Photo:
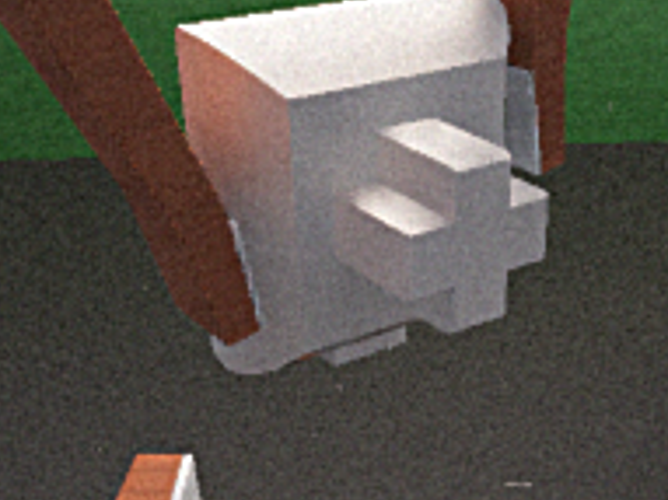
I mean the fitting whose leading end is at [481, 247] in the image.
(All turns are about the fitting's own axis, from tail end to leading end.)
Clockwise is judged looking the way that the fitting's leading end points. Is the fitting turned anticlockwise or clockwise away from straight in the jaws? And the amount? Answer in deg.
12° anticlockwise
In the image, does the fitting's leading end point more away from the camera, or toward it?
Toward
